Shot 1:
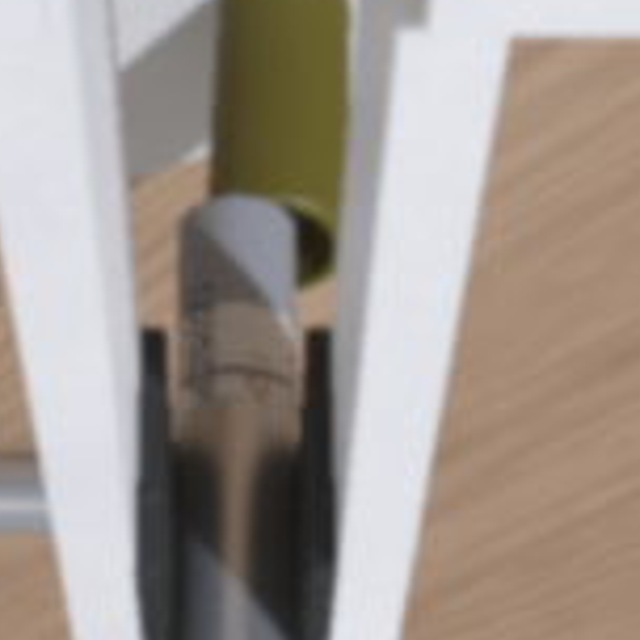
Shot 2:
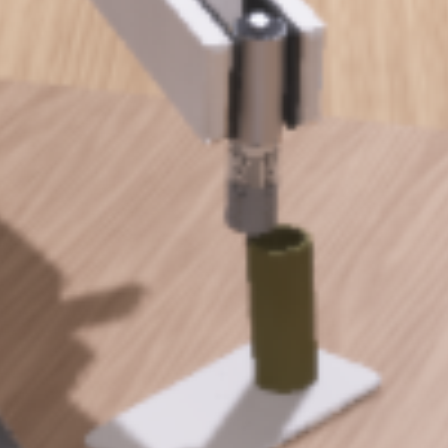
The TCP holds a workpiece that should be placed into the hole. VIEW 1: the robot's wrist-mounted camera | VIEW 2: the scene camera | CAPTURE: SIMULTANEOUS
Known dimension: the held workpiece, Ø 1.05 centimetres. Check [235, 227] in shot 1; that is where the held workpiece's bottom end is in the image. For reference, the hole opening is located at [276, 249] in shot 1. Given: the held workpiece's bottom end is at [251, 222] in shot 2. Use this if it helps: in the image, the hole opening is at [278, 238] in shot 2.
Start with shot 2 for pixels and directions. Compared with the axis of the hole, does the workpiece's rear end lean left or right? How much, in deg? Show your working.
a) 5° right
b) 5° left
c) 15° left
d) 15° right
Leading end at [251, 222]
30 mm back along its center line: [256, 90]
If it were straight, that would be at [243, 82]
The difference has a component of 13.0 px right
At about 5.16 px/mm, that's 13.0 / 5.16 = 2.5 mm
Its rear end leans asin(2.5 / 30) = 5° that way, so its leading end points left
Answer: a
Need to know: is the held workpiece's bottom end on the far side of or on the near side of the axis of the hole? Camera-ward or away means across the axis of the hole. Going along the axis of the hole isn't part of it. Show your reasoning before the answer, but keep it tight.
Shot 2: leading end at [251, 222], hole at [278, 238]
Shot 1: leading end at [235, 227], hole at [276, 249]
Let g be the gap along the axis, d the offset away from shot 2's camera, and s the offset to the right in shot 2
s ≈ -5.3 mm
In shot 2 it looks 3.4 mm out along the axis: 0.9 g + 0.44 d = 3.4
In shot 1 it looks -1.8 mm out along the axis: 0.74 g - 0.62 d + 0.25 s = -1.8
Solving: g = 2.1 mm, d = 3.3 mm
Answer: far side
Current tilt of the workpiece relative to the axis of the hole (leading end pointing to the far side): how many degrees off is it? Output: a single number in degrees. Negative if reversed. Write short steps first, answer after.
Leading end at [251, 222]
30 mm back along its center line: [256, 90]
If it were straight, that would be at [243, 82]
The difference has a component of 6.9 px to the near side
At about 2.06 px/mm, that's 6.9 / 2.06 = 3.3 mm
Its rear end leans asin(3.3 / 30) = 6° that way, so its leading end points to the far side
Answer: 6
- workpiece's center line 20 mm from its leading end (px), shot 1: [235, 423]
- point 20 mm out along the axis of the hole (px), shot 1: [270, 423]
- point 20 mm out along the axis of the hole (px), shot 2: [273, 146]
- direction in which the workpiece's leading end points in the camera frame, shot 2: [-0.08, 0.78, 0.62]
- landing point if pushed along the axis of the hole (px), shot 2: [251, 232]
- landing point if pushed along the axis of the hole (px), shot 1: [236, 209]
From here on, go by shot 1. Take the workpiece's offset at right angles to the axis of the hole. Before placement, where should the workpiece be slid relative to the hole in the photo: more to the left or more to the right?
It should be slid more to the right.
